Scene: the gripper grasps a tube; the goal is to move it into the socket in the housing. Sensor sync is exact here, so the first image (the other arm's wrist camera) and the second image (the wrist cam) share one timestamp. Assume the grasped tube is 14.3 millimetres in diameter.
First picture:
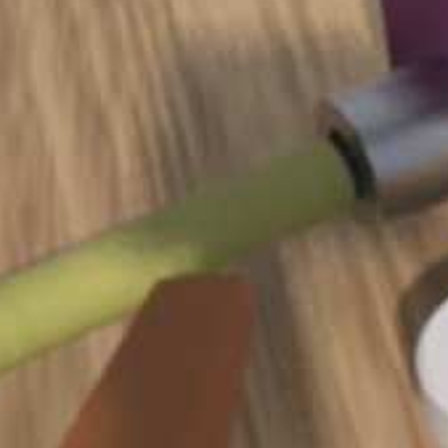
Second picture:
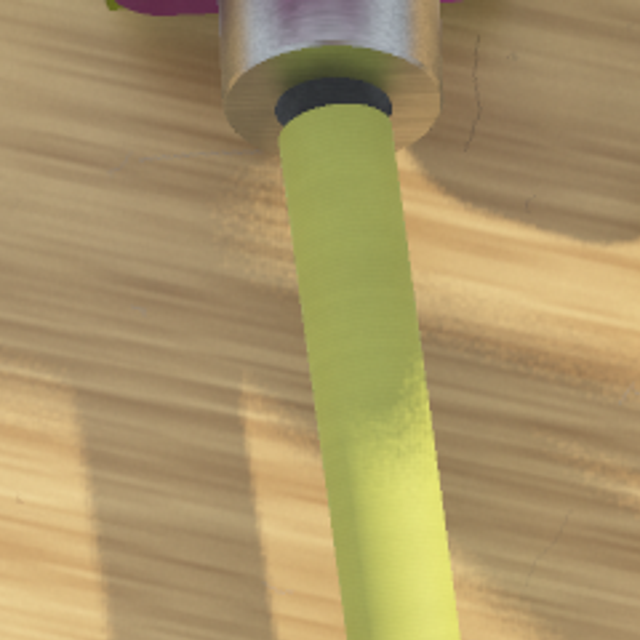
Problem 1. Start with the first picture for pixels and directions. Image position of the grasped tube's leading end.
(335, 174)
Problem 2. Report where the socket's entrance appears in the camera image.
(346, 164)
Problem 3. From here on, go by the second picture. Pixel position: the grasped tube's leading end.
(335, 136)
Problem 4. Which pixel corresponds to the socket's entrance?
(333, 111)
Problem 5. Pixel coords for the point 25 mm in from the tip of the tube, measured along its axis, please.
(362, 336)
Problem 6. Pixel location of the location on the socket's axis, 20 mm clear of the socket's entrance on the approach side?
(340, 274)
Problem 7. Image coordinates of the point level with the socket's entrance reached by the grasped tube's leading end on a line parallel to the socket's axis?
(334, 116)
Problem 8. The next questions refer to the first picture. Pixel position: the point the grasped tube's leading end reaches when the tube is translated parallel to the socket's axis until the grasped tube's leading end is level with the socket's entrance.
(347, 169)
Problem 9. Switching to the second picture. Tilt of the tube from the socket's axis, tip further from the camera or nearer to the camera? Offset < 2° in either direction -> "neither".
neither
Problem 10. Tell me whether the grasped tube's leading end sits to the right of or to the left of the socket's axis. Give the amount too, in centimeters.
right, 0.01 cm
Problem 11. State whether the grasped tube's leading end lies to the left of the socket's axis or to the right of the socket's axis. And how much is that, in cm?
right, 0.01 cm
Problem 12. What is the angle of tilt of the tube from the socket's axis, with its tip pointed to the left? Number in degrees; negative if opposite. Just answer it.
+5
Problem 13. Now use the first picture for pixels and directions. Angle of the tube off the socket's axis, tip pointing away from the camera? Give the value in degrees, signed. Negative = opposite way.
+4
